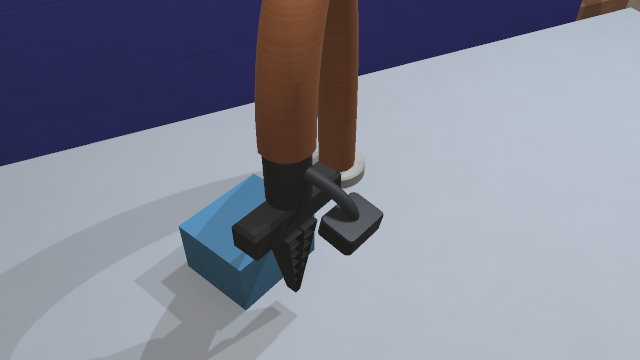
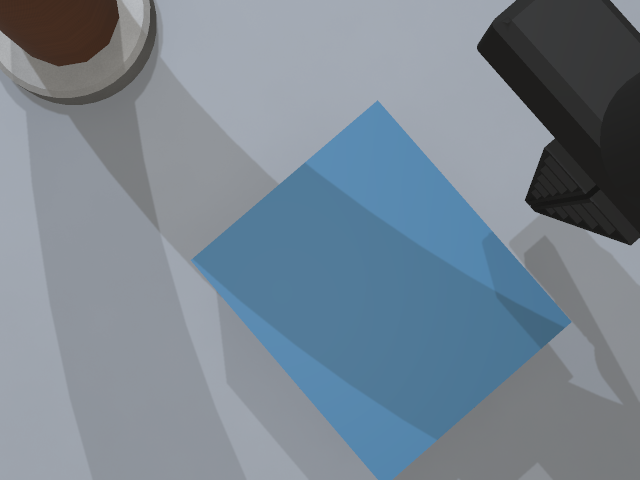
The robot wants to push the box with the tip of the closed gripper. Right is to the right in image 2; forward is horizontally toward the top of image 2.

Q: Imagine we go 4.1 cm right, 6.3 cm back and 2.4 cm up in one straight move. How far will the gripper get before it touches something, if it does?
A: All the way
